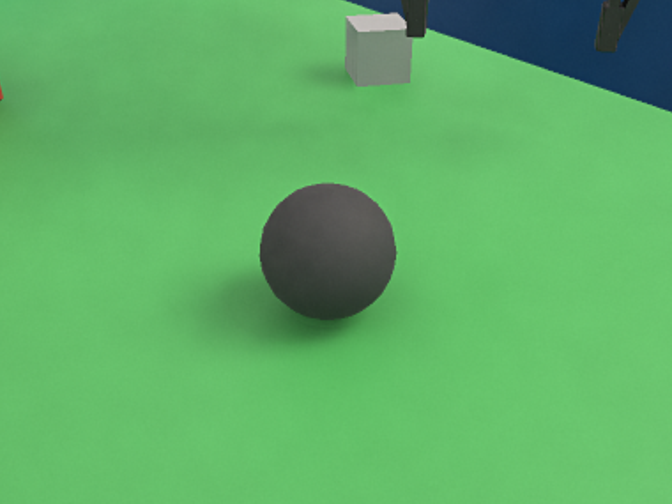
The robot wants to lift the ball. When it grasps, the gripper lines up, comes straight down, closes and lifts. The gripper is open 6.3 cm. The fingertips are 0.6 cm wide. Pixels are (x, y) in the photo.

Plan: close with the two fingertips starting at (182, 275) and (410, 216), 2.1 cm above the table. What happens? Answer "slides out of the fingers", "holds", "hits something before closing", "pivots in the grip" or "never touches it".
holds
